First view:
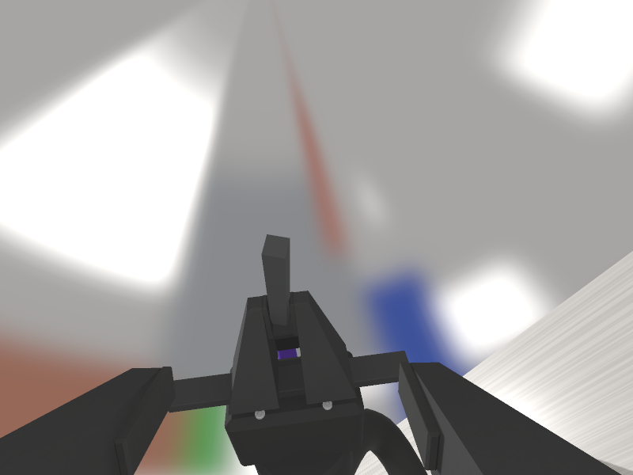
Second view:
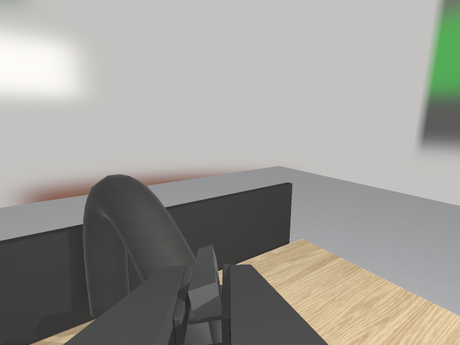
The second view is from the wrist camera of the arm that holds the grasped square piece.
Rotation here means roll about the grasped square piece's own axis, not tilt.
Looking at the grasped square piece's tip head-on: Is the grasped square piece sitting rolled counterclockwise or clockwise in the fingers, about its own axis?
Clockwise
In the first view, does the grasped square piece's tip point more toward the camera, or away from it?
Toward
